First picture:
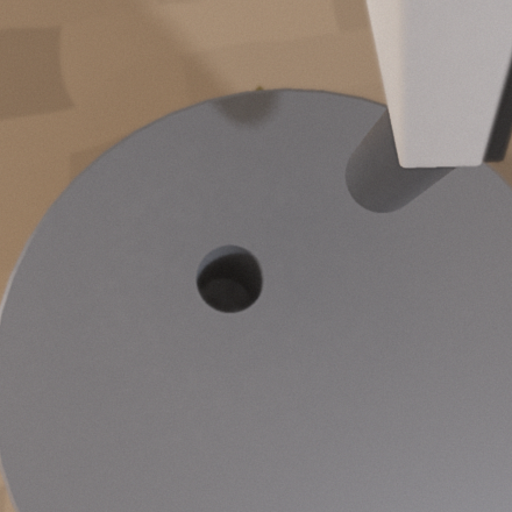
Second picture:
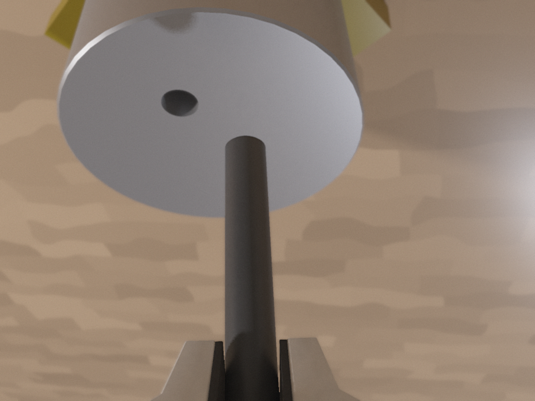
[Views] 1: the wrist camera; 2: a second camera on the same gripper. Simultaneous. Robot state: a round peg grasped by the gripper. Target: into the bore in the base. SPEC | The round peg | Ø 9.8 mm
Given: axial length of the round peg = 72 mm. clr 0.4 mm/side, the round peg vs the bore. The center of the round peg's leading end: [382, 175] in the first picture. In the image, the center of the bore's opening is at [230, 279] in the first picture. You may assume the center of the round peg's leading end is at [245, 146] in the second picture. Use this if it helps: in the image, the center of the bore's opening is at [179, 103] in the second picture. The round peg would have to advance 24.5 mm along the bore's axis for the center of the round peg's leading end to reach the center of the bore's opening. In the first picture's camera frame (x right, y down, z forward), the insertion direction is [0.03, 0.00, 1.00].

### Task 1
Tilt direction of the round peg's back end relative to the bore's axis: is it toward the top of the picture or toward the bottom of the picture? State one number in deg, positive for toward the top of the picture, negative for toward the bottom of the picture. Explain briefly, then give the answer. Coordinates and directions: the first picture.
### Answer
Tip at [382, 175]
10 mm back along its center line: [399, 158]
If it were straight, that would be at [398, 154]
The difference has a component of 4.2 px toward the bottom of the picture
At about 8.43 px/mm, that's 4.2 / 8.43 = 0.5 mm
Its back end leans asin(0.5 / 10) = 3° that way, so its tip points toward the top of the picture
Final answer: -3
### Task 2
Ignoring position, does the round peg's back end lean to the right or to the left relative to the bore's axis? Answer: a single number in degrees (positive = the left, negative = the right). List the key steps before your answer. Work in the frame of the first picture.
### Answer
Tip at [382, 175]
10 mm back along its center line: [399, 158]
If it were straight, that would be at [398, 154]
The difference has a component of 1.1 px to the right
At about 8.5 px/mm, that's 1.1 / 8.5 = 0.1 mm
Its back end leans asin(0.1 / 10) = 1° that way, so its tip points to the left
Final answer: -1
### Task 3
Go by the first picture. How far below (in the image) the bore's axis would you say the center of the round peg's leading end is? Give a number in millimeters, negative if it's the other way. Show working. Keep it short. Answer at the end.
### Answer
Tip at [382, 175], bore at [230, 279]
Gap along the axis ≈ 24.5 mm
Pushed straight in, it lands at [351, 216]
Its miss has a component of 62.2 px toward the top of the picture
Scale that way ≈ 6.47 px/mm
Offset = 62.2 / 6.47 = 9.6 mm
Final answer: -9.6
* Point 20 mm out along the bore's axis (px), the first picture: [236, 257]
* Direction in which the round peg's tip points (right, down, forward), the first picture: [0.02, -0.05, 1.00]
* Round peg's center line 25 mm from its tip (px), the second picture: [247, 241]
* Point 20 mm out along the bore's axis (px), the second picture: [174, 158]
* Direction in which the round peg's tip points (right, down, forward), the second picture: [-0.05, -0.86, 0.51]
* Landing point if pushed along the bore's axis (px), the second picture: [244, 76]
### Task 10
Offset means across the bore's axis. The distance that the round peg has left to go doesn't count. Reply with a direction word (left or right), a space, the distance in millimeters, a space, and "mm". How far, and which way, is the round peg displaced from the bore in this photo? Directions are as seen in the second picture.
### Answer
right 17.3 mm
